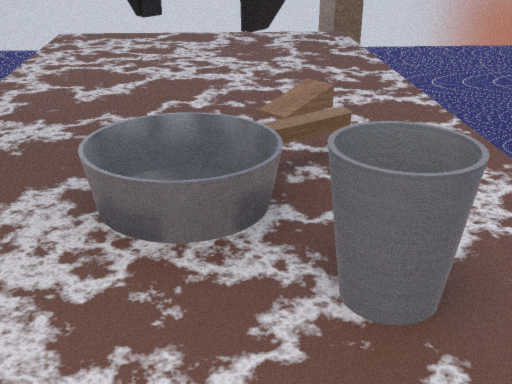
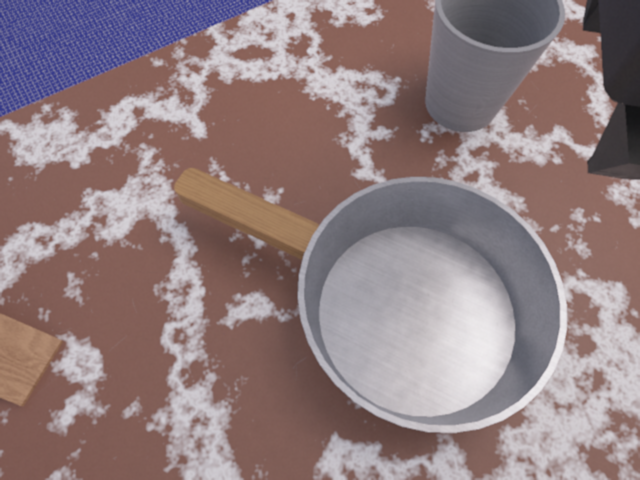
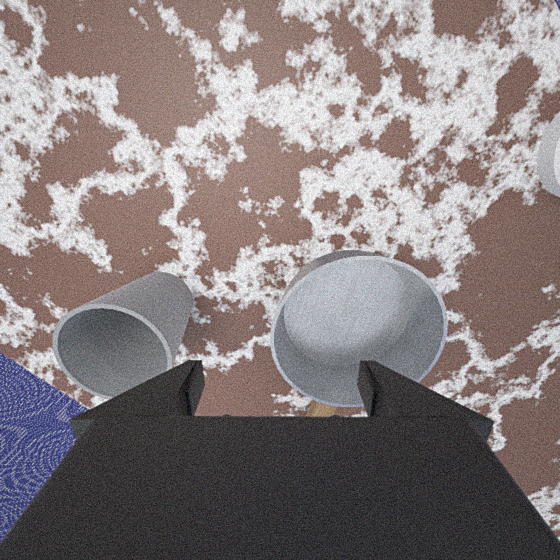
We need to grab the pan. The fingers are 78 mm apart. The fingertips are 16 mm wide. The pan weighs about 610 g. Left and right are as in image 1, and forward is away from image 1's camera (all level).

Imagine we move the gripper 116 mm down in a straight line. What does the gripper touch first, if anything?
Nothing
